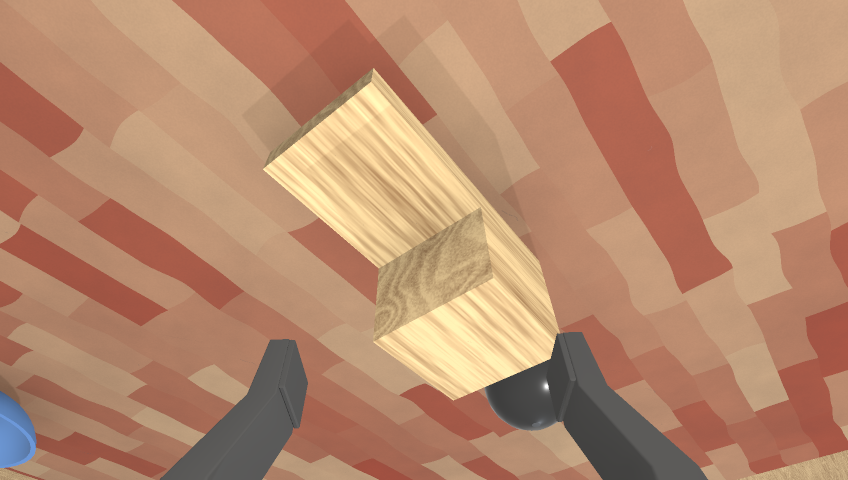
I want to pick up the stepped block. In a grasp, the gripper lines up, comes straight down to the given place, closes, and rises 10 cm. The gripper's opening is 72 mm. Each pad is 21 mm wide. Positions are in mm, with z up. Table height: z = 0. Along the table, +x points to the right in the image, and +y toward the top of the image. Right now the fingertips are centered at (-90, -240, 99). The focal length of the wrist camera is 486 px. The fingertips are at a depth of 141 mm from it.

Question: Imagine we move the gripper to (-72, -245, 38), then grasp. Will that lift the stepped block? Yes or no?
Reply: No

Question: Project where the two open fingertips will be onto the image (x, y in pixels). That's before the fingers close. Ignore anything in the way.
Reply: (375, 238) and (559, 234)

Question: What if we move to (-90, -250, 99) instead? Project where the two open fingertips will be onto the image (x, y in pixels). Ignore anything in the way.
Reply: (307, 381) and (544, 376)

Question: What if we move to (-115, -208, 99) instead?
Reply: (179, 287) and (470, 280)

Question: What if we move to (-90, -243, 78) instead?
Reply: (315, 313) and (535, 308)

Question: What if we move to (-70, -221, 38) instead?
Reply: (378, 187) and (578, 183)
